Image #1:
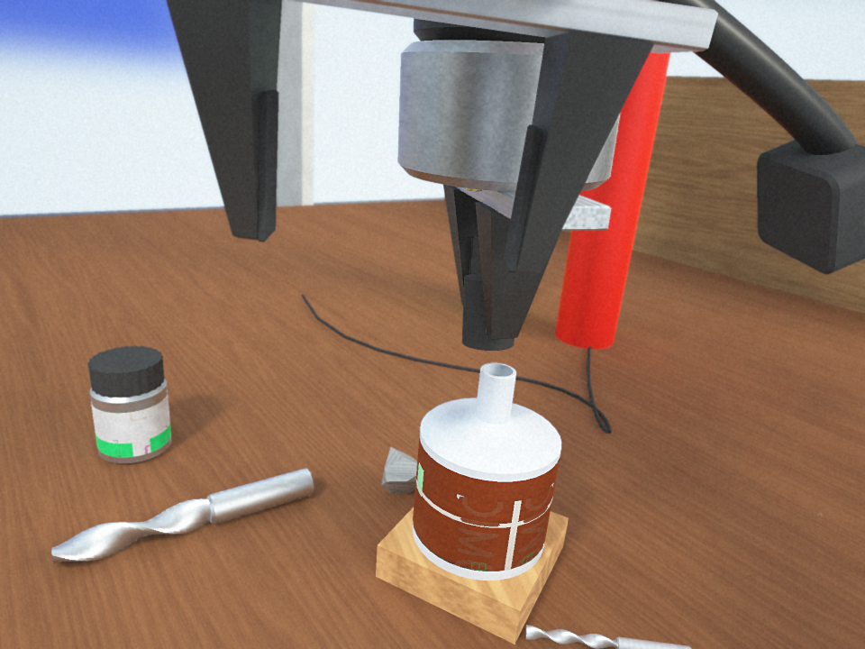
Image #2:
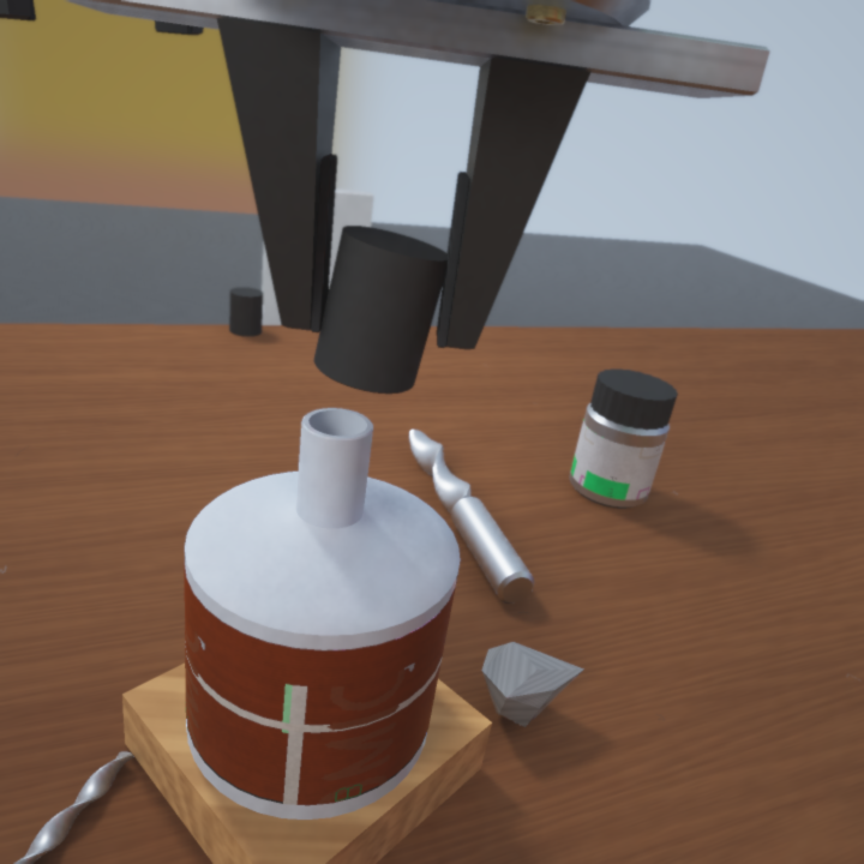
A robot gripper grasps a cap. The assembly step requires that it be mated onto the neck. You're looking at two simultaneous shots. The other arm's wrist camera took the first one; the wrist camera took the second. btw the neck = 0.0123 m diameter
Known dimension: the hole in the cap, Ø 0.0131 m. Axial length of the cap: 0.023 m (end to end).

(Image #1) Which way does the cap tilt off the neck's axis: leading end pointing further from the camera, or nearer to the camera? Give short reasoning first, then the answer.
If it were straight, the cap would be seen about 68° from end-on
It's seen about 75° from end-on
Its tail end leans 75 - 68 = 7° further from the camera, so its leading end points nearer to the camera
Answer: Nearer
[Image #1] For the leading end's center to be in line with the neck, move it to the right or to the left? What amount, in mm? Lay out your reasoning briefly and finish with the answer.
Leading end at [487, 343], neck at [498, 370]
Gap along the axis ≈ 8.5 mm
Pushed straight on, it lands at [485, 366]
Its miss has a component of 13.7 px to the left
Scale that way ≈ 2.9 px/mm
Offset = 13.7 / 2.9 = 4.7 mm
Answer: Right, 4.7 mm
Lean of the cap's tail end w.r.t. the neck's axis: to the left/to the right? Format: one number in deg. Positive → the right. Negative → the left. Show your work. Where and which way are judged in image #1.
Leading end at [487, 343]
10 mm back along its center line: [489, 315]
If it were straight, that would be at [491, 316]
The difference has a component of 2.1 px to the left
At about 2.97 px/mm, that's 2.1 / 2.97 = 0.7 mm
Its tail end leans asin(0.7 / 10) = 4° that way, so its leading end points to the right
Answer: -4
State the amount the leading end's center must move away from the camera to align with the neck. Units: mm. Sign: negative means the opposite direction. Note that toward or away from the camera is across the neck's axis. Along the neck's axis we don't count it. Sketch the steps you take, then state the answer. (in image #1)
Image #1: leading end at [487, 343], neck at [498, 370]
Image #2: leading end at [364, 372], neck at [338, 422]
Let g be the gap along the axis, d the offset away from image #1's camera, and s the offset to the right in image #1
s ≈ -4.7 mm
In image #1 it looks 8.5 mm out along the axis: 0.91 g + 0.41 d + 0.01 s = 8.5
In image #2 it looks 3.7 mm across the axis (right is positive): 0.89 d - 0.46 s = 3.7
Solving: g = 8.6 mm, d = 1.7 mm
Answer: -1.7
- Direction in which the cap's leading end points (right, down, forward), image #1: [-0.02, 0.97, 0.24]
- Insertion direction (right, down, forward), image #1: [-0.08, 0.93, 0.35]
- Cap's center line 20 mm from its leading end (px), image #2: [392, 259]
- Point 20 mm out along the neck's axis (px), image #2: [348, 311]
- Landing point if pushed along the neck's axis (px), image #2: [359, 416]
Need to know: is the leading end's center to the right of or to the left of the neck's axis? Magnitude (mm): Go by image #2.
Right, 3.6 mm
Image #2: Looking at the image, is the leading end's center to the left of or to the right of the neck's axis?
Right
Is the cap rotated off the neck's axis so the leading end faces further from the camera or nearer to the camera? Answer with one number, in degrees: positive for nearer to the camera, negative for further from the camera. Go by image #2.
1
